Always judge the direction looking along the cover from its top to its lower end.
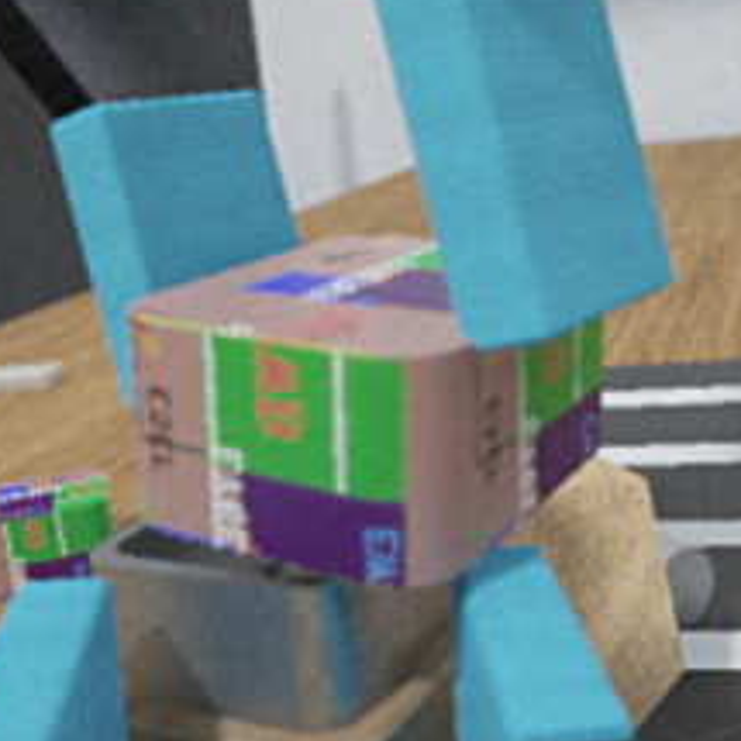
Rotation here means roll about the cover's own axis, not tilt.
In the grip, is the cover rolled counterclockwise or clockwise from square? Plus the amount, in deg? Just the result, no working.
7° counterclockwise
